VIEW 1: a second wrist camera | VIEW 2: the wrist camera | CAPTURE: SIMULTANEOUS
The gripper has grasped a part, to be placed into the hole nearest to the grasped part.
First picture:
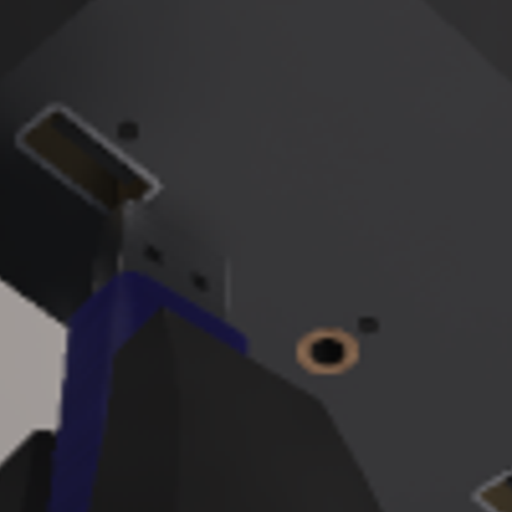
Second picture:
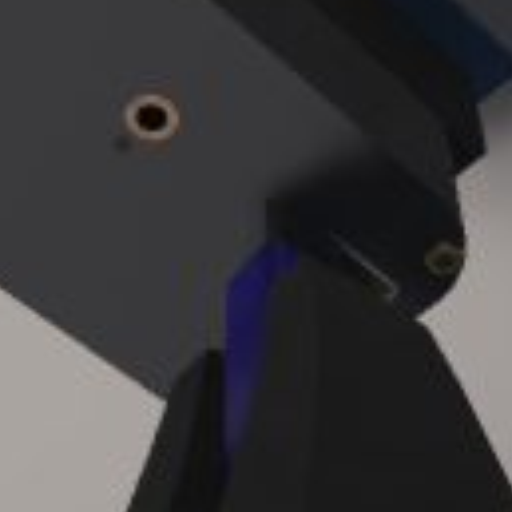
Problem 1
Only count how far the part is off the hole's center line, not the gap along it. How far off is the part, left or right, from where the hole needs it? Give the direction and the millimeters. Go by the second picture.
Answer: 6.6 mm left

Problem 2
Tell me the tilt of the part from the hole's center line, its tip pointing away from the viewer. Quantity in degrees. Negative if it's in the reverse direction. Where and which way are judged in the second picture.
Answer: 2

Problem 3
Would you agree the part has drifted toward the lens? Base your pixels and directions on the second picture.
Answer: Yes

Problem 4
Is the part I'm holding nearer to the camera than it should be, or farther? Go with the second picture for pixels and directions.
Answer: It's nearer than it should be.

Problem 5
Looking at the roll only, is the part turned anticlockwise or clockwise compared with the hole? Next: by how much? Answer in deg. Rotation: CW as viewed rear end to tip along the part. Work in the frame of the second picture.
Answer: 7 deg anticlockwise

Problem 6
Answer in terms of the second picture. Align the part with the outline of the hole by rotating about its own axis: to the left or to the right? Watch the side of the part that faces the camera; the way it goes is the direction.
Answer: right
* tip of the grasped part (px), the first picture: (163, 241)
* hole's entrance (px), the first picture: (87, 163)
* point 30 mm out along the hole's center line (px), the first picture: (74, 395)
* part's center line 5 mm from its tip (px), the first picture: (161, 277)
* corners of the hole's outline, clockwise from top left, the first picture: (19, 139), (56, 108), (154, 186), (117, 215)
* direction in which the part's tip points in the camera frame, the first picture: [0.03, -0.62, 0.79]
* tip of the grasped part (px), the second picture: (292, 230)
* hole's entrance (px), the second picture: (346, 273)
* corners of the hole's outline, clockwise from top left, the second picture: (298, 257), (326, 234), (394, 289), (366, 310)
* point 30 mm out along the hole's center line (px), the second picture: (356, 449)
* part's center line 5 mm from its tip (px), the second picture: (293, 254)
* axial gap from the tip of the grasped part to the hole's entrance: 1.5 mm
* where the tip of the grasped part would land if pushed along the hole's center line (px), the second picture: (292, 223)
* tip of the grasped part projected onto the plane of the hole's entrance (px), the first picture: (163, 231)
